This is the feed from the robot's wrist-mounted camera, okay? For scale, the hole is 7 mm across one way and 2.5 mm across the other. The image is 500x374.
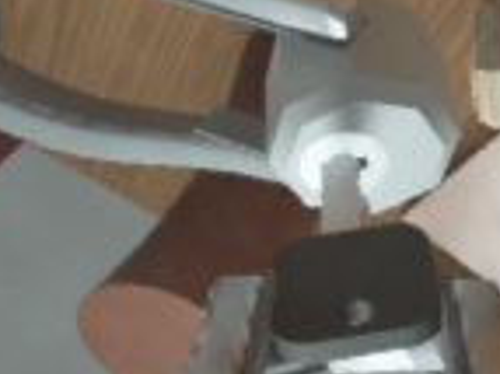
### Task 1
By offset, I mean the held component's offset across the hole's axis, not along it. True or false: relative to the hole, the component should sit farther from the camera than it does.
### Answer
True
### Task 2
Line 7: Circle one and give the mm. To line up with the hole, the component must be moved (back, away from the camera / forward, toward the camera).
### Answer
Back, away from the camera, 3.4 mm
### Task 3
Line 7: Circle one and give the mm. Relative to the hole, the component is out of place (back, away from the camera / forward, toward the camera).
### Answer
Forward, toward the camera, 3.4 mm
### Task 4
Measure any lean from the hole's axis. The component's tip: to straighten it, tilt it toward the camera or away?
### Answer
Toward, by 10.5°.
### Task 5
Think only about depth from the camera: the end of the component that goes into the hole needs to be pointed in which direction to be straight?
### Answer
Toward the camera
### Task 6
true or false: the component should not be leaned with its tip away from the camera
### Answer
true
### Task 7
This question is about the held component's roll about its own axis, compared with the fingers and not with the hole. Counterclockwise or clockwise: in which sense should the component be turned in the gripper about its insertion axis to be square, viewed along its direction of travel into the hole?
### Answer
Clockwise
